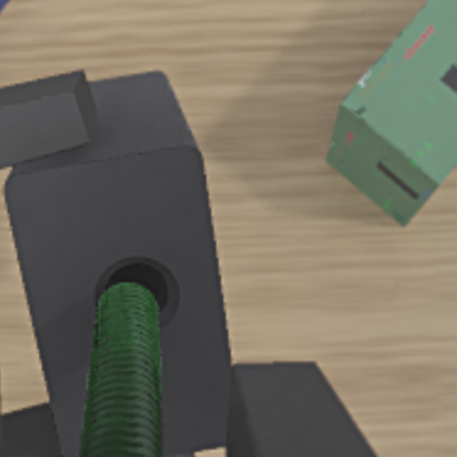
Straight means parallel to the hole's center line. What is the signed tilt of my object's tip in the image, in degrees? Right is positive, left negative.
2°
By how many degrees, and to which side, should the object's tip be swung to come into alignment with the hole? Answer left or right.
2 degrees, left
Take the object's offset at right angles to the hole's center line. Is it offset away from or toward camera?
Away
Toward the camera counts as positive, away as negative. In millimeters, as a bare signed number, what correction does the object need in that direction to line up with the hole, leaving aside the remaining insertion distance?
1.0
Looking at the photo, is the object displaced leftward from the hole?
Yes
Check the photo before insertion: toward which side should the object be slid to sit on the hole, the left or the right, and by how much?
The right, 1.3 mm
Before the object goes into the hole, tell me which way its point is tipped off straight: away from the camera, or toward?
Toward
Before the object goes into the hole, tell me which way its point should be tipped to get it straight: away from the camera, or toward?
Away
